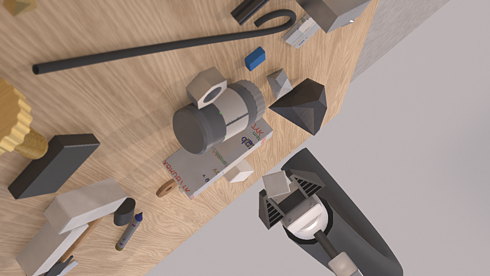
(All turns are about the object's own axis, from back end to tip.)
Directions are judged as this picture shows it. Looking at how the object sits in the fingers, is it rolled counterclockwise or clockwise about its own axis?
Clockwise
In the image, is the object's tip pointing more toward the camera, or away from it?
Toward
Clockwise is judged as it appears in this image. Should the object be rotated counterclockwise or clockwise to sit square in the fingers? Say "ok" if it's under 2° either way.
Counterclockwise
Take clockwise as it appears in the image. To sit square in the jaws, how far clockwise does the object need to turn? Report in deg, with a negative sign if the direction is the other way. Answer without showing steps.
-22.6
